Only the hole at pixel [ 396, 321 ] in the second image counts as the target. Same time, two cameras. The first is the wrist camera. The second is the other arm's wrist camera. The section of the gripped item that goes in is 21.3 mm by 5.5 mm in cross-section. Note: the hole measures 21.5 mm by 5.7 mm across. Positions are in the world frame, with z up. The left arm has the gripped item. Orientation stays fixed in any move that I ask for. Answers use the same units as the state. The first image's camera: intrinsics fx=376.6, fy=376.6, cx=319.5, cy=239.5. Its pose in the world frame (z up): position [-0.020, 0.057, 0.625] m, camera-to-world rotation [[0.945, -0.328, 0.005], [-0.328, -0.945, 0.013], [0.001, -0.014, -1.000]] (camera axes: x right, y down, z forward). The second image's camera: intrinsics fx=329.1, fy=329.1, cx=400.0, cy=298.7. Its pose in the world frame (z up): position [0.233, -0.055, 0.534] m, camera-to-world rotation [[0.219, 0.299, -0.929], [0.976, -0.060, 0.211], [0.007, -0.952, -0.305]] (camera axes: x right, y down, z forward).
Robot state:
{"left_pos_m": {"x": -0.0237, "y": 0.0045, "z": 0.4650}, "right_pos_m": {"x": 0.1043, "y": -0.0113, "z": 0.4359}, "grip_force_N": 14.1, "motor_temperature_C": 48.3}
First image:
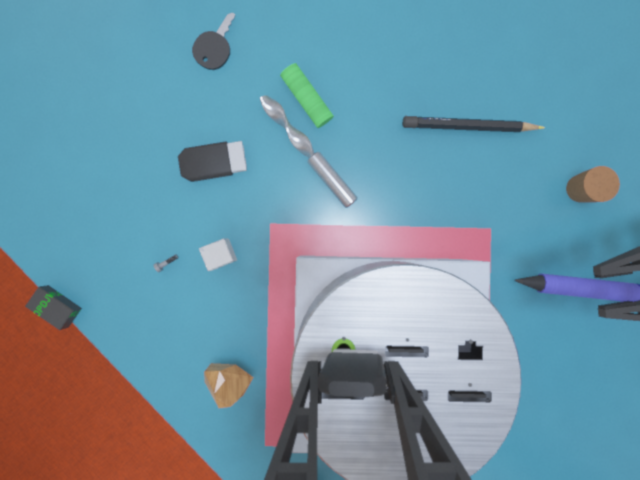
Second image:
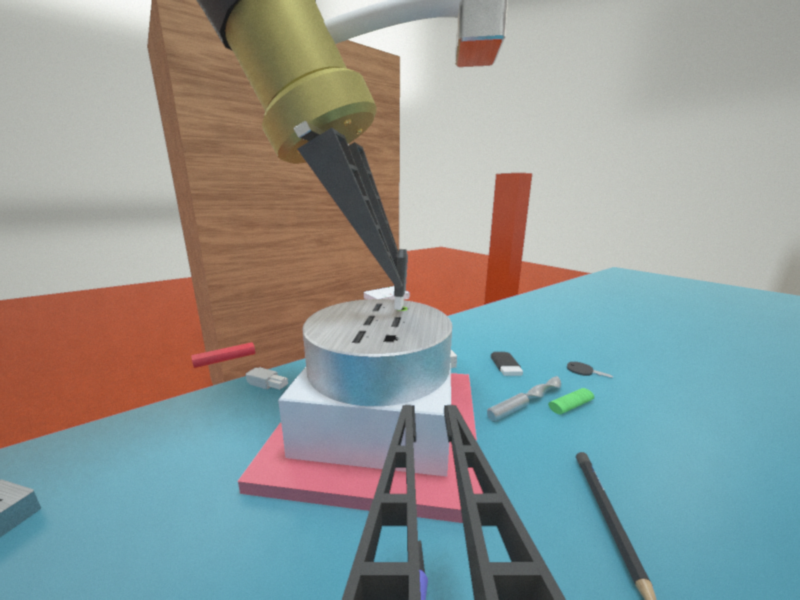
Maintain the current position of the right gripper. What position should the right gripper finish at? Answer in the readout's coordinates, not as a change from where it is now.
{"x": 0.1043, "y": -0.0113, "z": 0.4359}

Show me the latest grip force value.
14.1 N
